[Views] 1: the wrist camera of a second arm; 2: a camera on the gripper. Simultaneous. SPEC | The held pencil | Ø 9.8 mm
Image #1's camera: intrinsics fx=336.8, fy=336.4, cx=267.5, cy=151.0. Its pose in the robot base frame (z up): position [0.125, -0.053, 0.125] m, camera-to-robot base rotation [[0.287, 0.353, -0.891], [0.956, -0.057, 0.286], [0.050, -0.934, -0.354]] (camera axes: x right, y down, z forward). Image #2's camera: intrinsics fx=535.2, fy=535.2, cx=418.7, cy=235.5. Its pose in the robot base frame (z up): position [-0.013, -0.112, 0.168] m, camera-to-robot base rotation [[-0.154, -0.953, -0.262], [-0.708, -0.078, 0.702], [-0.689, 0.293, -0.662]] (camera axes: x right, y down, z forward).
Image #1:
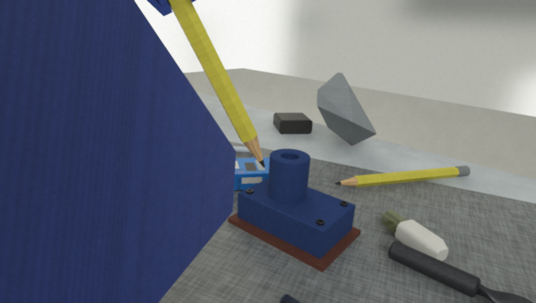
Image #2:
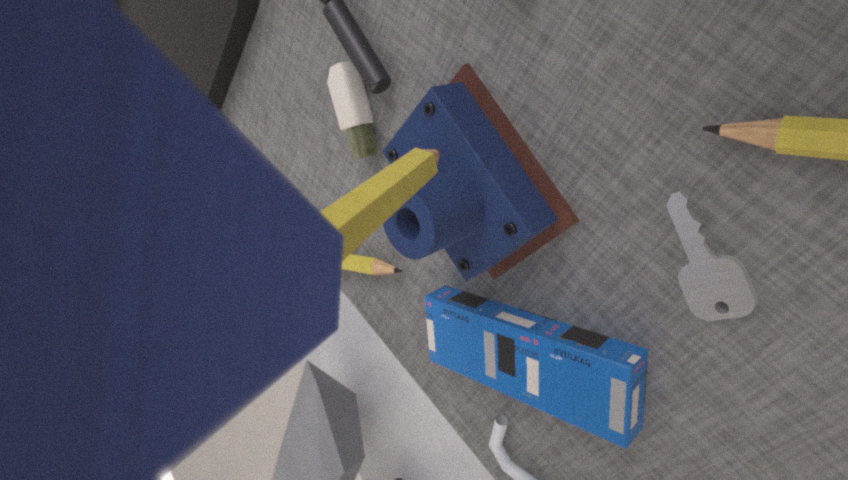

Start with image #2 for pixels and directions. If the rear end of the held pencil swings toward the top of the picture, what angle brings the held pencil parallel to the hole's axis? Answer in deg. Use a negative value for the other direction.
9
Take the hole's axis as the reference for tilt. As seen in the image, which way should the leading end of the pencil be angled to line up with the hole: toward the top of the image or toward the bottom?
bottom
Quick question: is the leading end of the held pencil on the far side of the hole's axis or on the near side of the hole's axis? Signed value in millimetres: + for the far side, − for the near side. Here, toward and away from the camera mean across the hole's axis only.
-30
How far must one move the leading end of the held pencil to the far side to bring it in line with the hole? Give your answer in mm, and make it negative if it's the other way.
30
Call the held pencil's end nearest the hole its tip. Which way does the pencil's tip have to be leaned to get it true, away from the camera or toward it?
Toward
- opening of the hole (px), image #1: [290, 155]
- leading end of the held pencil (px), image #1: [264, 167]
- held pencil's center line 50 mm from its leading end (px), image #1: [220, 81]
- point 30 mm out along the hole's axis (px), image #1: [293, 108]
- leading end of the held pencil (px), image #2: [438, 151]
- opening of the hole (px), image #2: [406, 224]
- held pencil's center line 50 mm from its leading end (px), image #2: [377, 200]
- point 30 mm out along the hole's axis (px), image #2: [336, 252]
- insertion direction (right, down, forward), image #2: [0.69, -0.29, 0.66]
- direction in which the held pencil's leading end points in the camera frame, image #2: [0.28, -0.34, 0.90]
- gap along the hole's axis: 5 mm
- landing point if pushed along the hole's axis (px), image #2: [449, 148]
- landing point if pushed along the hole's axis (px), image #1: [263, 175]
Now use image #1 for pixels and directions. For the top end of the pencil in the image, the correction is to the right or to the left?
right
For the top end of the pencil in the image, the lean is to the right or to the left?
left
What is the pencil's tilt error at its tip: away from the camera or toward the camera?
The tip is off by 7° away from the camera.
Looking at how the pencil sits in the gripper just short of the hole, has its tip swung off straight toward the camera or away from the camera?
Its tip has swung 7° away from the camera.
